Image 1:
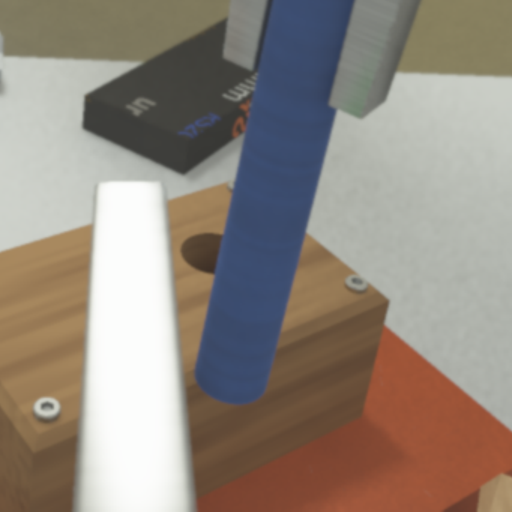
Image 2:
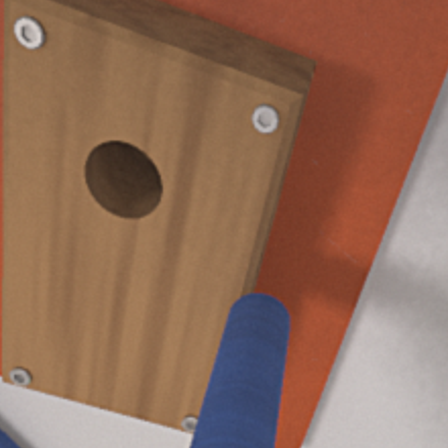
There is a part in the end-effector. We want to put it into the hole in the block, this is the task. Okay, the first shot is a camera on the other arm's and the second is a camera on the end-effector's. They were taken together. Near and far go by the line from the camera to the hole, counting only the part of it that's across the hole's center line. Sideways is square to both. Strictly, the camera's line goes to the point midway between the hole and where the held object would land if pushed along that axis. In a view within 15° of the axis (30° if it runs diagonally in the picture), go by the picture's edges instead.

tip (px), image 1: (230, 377)
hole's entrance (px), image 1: (214, 253)
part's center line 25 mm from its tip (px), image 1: (254, 272)
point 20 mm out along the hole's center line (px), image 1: (226, 177)
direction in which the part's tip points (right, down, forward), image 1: [-0.15, 0.88, 0.45]
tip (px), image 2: (259, 321)
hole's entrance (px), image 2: (123, 181)
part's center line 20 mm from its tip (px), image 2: (249, 369)
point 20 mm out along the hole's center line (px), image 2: (88, 219)
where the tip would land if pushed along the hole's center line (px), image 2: (259, 320)
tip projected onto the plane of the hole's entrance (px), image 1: (230, 378)
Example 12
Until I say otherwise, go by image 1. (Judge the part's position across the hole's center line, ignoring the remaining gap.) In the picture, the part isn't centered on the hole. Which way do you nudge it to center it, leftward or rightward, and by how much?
Leftward, 7.1 mm
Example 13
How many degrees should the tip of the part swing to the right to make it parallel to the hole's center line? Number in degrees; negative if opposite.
+3
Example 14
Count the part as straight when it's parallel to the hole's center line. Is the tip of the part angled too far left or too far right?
Too far left
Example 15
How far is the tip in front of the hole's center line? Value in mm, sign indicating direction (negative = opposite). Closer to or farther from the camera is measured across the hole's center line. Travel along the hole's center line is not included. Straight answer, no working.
+38.5
